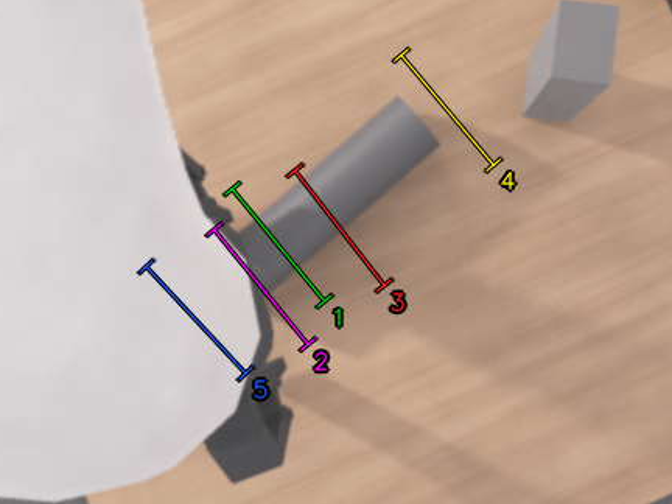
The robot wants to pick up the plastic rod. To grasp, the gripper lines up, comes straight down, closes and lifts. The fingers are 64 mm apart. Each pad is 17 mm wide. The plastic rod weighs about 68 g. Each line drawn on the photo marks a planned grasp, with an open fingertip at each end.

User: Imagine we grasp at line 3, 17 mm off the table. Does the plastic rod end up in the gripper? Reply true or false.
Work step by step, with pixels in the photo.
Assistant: Open fingertips: [294, 170] and [384, 285]
Way in: clear.
The fingers overlap it by 13 mm from their tips.
Width at the pads: 28 mm
Once gripped, the pads press on it about 10° from head-on.
Weight: about 68 g
Center of mass: [323, 203], 1 mm horizontally from the middle of where it's gripped
The pads can hold that.
Answer: true
